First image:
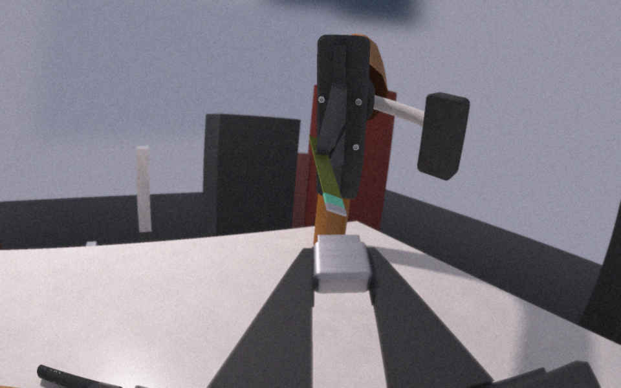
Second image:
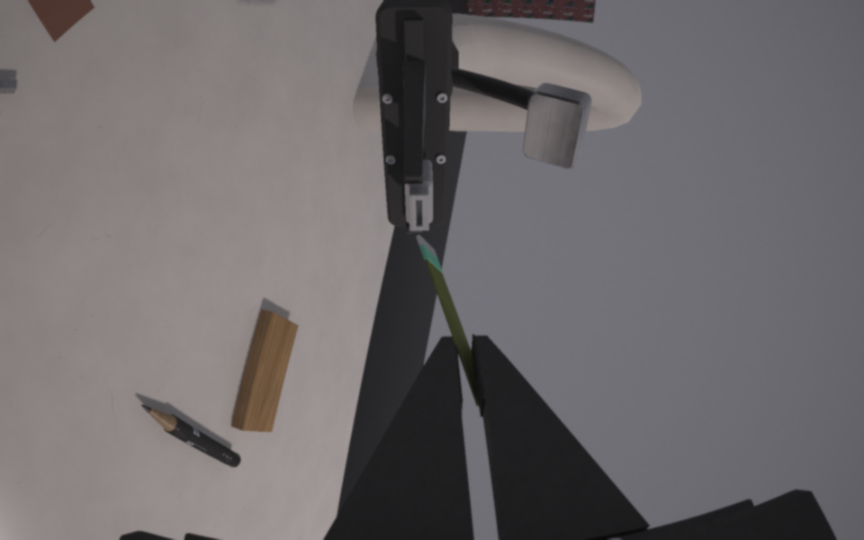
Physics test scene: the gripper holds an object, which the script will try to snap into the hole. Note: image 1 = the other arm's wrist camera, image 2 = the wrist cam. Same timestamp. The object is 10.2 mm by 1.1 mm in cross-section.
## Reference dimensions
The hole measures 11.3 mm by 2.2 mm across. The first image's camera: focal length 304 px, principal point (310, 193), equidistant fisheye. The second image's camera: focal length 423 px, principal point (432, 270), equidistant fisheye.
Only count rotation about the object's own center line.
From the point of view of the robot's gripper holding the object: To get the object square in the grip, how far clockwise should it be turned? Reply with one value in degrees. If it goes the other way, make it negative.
30

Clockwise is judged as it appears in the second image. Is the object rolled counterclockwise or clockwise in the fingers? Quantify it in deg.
30 degrees counterclockwise

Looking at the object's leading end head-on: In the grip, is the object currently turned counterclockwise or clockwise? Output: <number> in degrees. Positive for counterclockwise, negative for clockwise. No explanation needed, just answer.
-30

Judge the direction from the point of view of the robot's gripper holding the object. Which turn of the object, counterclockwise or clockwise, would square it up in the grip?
clockwise
